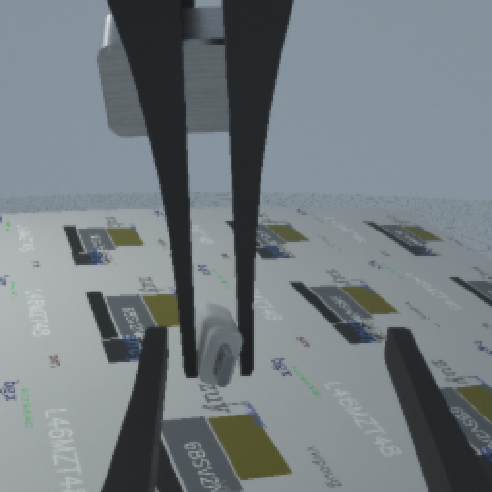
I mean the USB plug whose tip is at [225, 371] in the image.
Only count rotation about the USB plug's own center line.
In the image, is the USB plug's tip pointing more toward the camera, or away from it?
Toward
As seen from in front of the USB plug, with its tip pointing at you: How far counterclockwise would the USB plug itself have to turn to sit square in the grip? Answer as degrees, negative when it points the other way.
+18
